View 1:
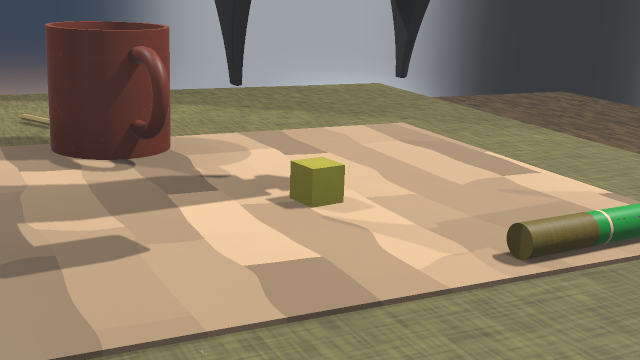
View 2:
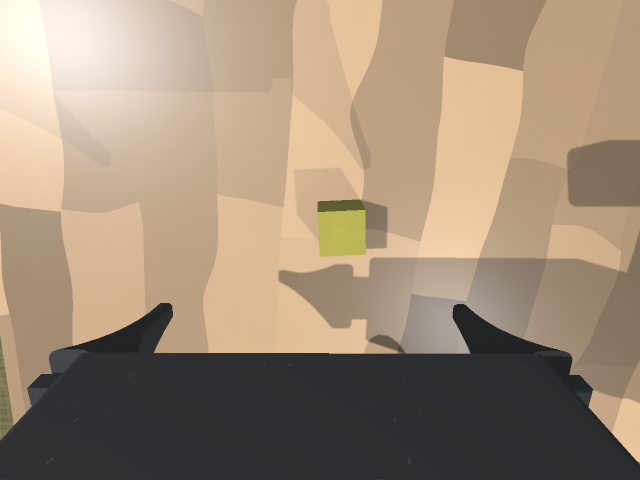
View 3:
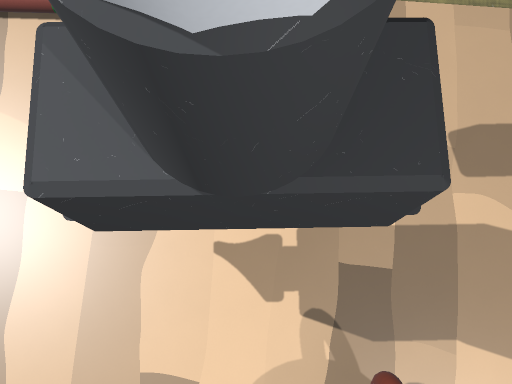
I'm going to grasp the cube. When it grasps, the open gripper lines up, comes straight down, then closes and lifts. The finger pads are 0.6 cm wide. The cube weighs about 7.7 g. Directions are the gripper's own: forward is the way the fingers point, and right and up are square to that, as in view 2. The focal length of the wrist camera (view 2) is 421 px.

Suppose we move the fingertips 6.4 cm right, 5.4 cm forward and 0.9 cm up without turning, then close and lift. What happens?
A finger hits the cube on the way in.

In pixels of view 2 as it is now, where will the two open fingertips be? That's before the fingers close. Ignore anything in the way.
[343, 239] and [554, 240]
